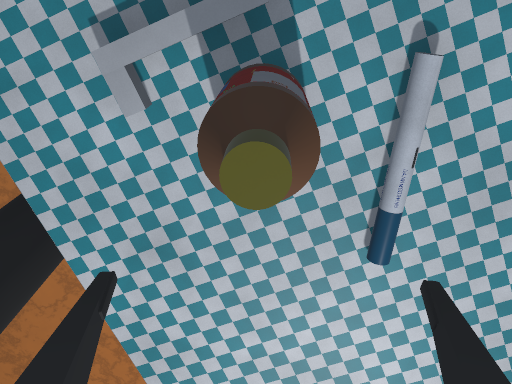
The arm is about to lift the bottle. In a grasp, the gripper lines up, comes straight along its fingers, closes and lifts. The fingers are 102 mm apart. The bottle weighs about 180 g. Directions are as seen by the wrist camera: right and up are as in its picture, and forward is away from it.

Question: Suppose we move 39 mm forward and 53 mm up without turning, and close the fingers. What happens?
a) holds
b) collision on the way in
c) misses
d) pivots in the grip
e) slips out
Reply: a
